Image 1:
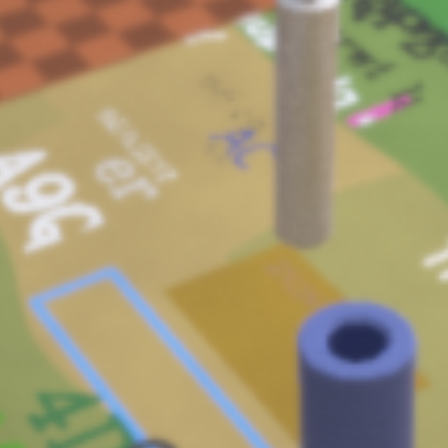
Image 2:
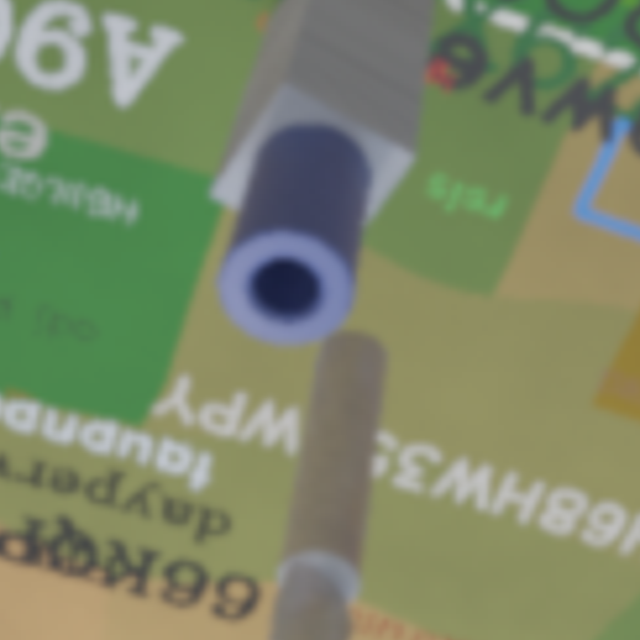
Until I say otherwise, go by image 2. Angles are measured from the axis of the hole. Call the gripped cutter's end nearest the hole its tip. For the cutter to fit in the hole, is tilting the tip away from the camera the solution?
Yes

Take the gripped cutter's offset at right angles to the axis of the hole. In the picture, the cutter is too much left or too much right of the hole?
Too much right

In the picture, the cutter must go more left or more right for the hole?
More left

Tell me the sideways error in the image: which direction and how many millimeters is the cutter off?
Right, 9.1 mm
